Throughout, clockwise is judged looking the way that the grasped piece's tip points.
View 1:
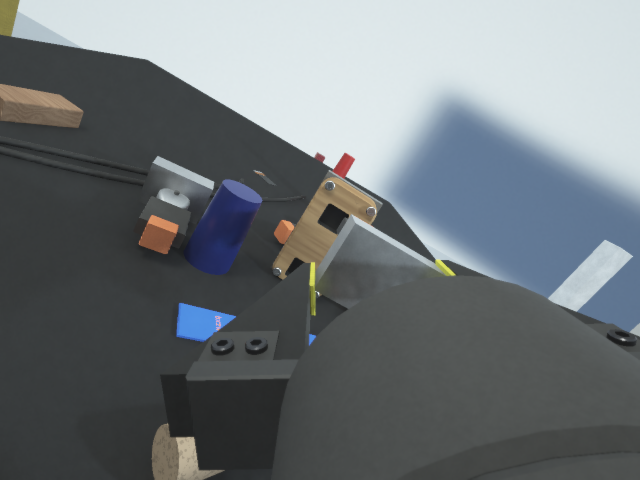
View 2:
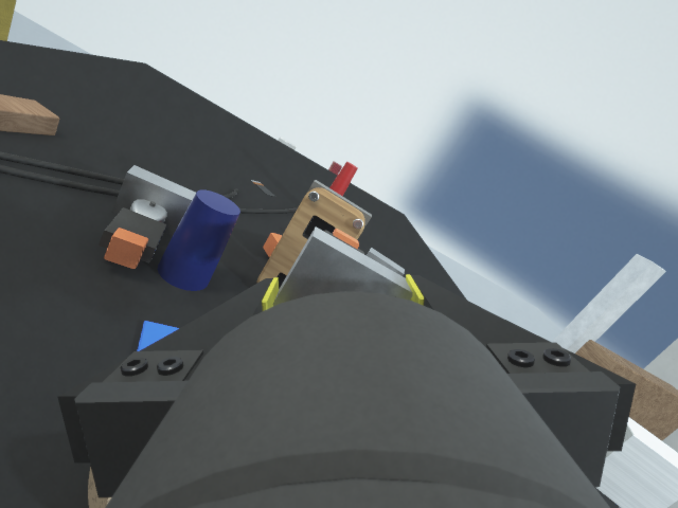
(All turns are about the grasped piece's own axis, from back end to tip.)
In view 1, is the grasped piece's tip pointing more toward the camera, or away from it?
Away

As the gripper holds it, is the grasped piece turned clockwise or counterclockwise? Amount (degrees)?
Clockwise, 31.8°

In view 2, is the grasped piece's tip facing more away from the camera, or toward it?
Away

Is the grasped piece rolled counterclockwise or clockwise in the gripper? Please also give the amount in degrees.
Clockwise, 31.8°
